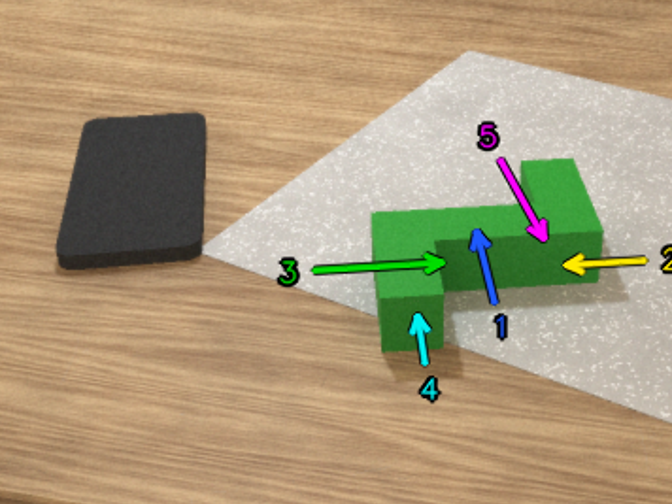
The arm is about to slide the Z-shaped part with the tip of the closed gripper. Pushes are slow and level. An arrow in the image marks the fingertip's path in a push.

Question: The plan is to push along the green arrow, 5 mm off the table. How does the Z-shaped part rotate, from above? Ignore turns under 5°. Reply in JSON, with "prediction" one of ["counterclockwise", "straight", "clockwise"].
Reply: {"prediction": "straight"}
